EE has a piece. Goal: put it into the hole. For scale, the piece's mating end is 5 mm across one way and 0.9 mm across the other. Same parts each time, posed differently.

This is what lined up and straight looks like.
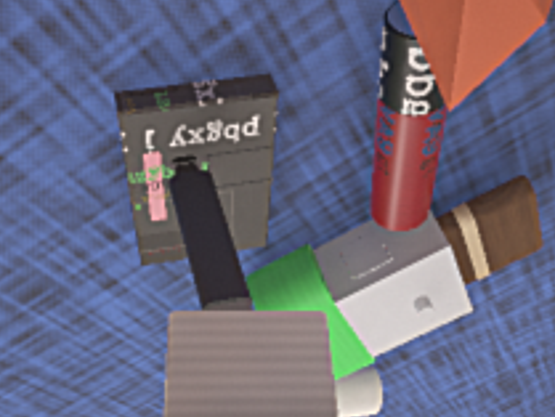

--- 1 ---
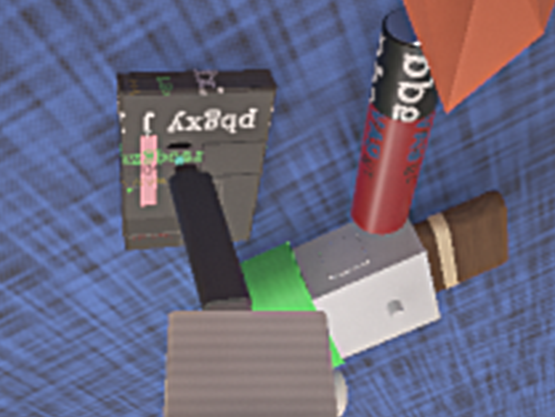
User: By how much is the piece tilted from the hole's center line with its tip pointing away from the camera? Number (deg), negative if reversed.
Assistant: 0.0

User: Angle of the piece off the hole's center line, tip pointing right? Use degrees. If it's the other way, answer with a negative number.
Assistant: 0.0

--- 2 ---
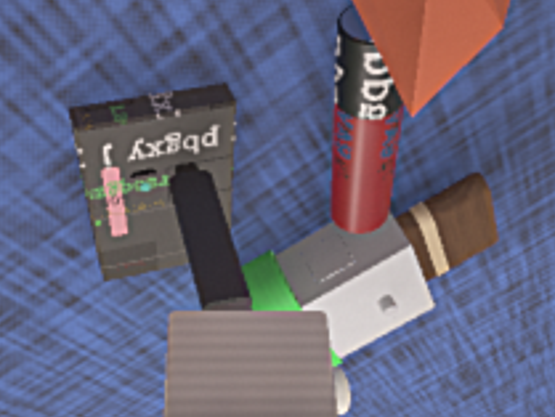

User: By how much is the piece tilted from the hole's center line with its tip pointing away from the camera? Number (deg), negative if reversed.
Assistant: 1.4

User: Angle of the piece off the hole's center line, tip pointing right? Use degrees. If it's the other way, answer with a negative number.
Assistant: 4.9
